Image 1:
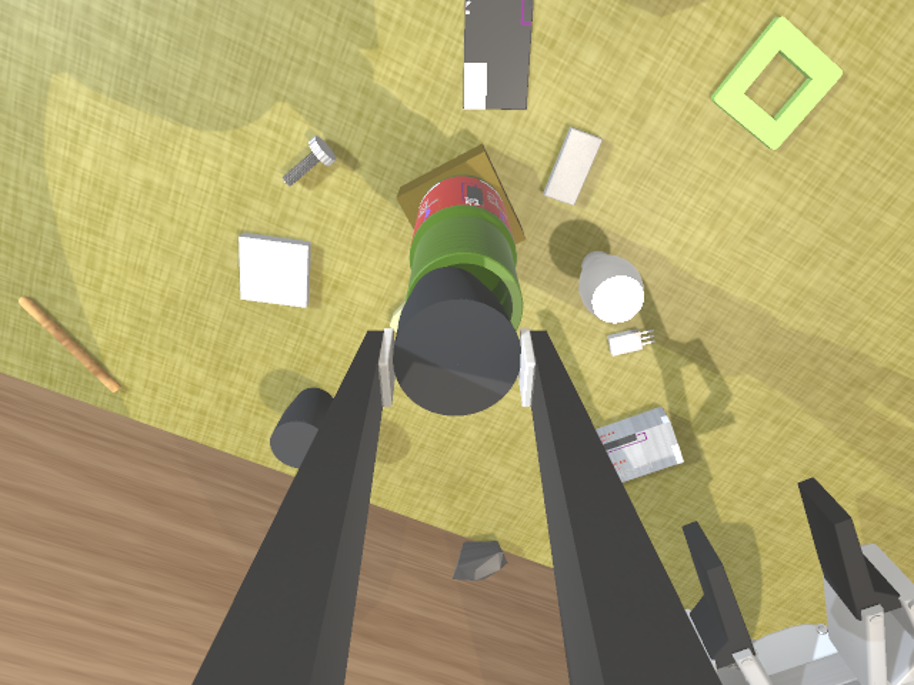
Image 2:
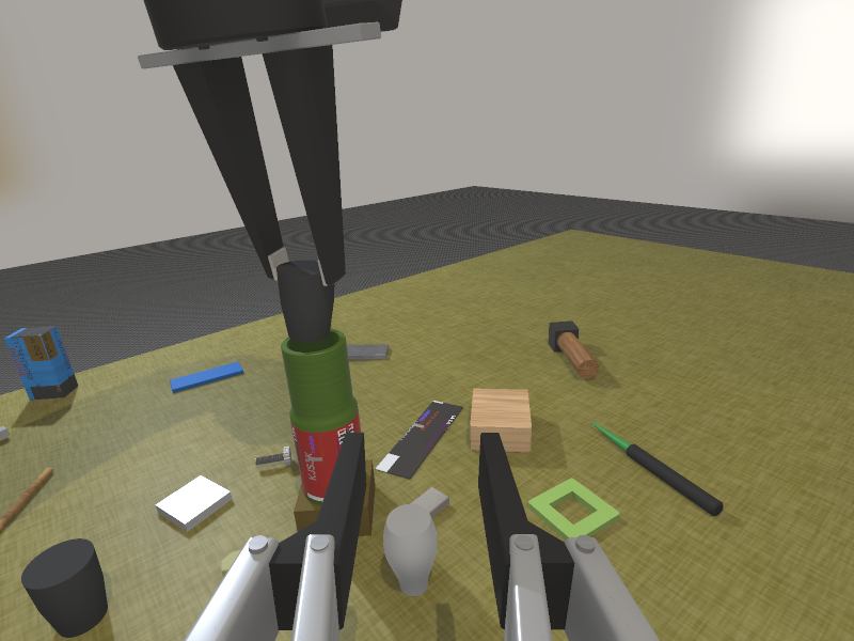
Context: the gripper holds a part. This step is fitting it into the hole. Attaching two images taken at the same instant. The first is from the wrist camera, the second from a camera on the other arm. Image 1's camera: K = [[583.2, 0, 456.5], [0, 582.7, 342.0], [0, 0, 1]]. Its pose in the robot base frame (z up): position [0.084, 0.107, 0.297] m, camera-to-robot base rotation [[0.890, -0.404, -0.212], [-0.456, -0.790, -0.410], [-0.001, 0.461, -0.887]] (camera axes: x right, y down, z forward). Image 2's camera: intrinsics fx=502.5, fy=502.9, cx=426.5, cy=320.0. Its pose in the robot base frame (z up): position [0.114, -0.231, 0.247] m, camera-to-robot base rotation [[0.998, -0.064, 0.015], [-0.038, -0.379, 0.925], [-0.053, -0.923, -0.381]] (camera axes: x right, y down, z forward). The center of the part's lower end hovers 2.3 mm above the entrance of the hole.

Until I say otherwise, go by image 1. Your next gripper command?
Swing the part's rear end 4 degrees left and 4 degrees away from the camera, pivoting on its leading end. Shift the part 5.0 mm right and 3.0 mm away from the camera. Then slide it straight in.

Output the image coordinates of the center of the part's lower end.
[448, 303]

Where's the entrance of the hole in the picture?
[464, 309]

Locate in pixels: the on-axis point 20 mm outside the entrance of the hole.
[464, 338]

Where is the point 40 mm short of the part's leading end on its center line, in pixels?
[457, 358]

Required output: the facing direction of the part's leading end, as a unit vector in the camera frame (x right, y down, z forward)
[-0.07, -0.40, 0.91]

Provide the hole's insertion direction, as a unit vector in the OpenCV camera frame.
[0.00, -0.46, 0.89]

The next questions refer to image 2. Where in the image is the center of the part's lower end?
[309, 334]

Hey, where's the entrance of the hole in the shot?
[313, 340]

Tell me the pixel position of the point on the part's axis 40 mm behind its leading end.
[305, 268]

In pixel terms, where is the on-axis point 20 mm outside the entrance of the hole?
[308, 308]

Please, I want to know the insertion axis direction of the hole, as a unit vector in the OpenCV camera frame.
[0.05, 0.92, 0.38]

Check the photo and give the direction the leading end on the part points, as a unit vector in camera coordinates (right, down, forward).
[-0.04, 0.93, 0.36]

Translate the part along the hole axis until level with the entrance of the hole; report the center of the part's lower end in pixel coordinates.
[309, 337]

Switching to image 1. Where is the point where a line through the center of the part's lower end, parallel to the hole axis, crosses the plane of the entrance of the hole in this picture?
[448, 300]

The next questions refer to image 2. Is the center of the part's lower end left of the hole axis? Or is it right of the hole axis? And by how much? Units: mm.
left, 1.8 mm

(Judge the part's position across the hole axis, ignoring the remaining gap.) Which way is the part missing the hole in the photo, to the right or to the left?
It's missing it to the left.
